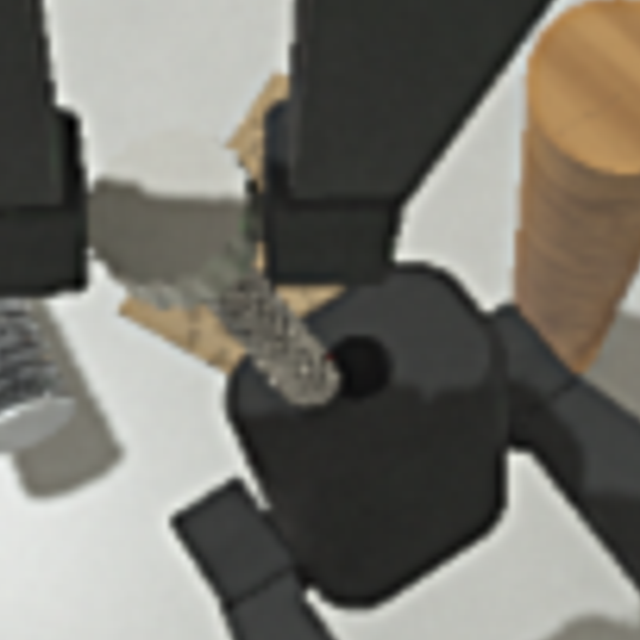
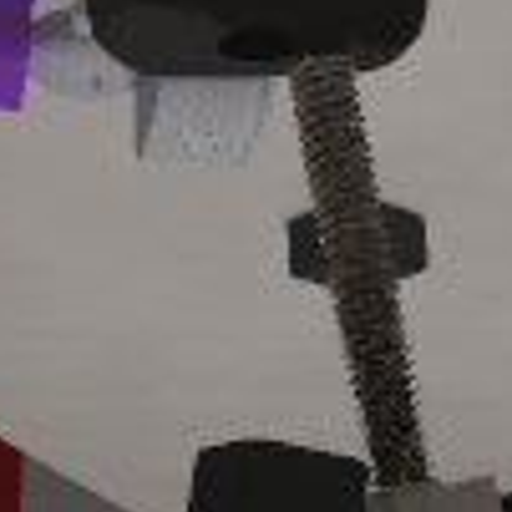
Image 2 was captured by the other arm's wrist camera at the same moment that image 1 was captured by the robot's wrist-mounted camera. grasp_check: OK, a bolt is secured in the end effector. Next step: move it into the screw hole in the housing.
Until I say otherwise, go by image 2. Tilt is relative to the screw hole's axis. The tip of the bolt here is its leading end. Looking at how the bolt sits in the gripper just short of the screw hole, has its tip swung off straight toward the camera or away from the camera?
Its tip has swung 4.9° toward the camera.
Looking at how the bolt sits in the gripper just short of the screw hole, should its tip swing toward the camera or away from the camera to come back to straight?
Its tip should swing 4.9° away from the camera.
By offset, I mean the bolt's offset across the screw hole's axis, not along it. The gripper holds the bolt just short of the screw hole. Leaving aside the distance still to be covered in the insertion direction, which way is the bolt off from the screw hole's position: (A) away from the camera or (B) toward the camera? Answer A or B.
A
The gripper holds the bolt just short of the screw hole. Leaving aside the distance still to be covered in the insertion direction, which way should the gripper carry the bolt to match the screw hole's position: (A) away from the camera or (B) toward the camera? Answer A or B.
B
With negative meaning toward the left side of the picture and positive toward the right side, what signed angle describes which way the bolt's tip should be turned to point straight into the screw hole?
+8.9°
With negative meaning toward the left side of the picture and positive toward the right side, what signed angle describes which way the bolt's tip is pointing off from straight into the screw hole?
-8.9°
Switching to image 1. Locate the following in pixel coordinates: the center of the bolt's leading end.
(310, 381)
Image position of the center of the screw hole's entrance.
(358, 367)
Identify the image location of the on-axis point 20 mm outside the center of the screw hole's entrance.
(340, 286)
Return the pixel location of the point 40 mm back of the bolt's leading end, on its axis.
(173, 216)
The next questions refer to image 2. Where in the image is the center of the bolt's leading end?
(318, 65)
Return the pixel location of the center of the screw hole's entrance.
(259, 45)
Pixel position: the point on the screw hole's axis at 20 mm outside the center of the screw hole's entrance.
(263, 272)
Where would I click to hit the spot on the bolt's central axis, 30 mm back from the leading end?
(388, 408)
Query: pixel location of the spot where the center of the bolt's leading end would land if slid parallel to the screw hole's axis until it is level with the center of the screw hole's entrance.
(318, 48)
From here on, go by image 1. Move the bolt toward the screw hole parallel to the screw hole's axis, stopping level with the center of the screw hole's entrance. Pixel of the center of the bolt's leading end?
(312, 386)
